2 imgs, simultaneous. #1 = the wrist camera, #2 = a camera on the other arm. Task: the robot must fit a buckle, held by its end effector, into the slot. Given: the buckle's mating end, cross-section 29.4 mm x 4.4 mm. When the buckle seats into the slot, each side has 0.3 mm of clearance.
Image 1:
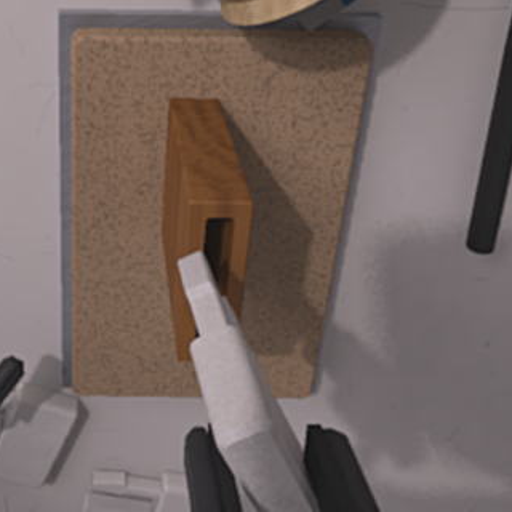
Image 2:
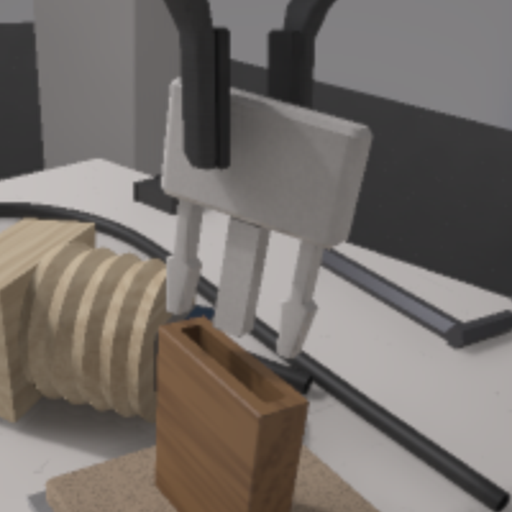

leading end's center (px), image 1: (218, 310)
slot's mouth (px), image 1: (213, 287)
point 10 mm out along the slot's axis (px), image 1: (221, 326)
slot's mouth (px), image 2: (230, 361)
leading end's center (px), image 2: (232, 330)
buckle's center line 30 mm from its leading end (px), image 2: (261, 160)
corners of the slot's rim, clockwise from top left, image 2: (178, 328), (199, 324), (288, 397), (265, 404)
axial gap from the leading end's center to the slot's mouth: 6.4 mm
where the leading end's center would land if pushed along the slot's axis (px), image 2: (229, 360)
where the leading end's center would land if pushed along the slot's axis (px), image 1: (213, 286)
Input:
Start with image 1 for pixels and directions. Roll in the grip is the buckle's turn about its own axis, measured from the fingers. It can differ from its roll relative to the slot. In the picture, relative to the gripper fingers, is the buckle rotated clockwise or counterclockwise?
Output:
It's rotated counterclockwise.
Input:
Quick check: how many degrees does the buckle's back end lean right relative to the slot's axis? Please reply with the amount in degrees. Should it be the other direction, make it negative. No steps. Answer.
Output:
5
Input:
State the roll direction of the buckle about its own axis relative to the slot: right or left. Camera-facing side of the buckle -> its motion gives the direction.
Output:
left
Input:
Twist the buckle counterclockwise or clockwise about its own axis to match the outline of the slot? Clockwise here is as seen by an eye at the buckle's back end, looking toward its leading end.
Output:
clockwise
